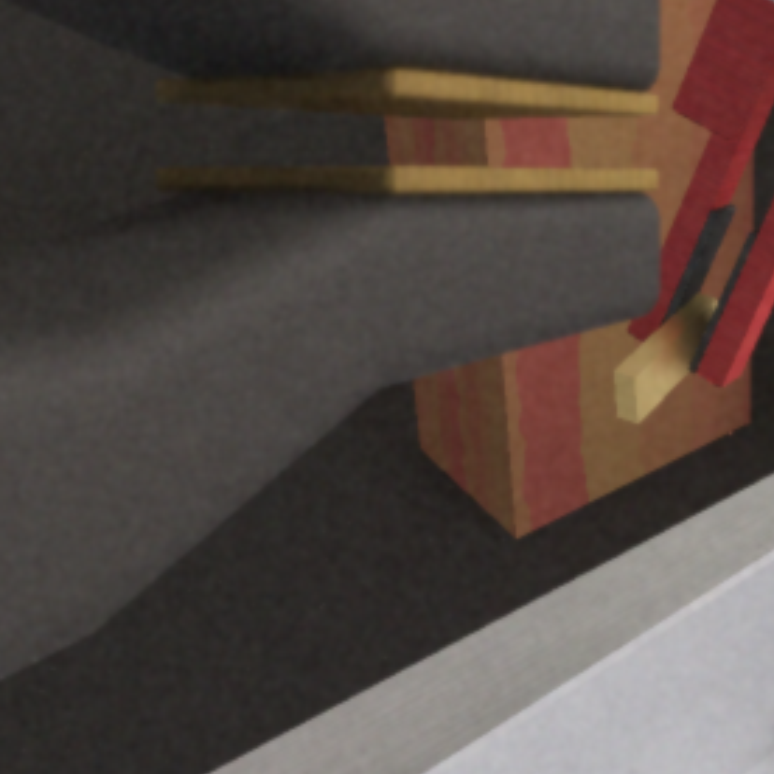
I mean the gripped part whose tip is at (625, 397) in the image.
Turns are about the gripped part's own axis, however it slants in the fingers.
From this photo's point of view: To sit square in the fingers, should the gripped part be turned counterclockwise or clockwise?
clockwise
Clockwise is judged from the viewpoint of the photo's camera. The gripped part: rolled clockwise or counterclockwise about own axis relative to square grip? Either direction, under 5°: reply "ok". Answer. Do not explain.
counterclockwise
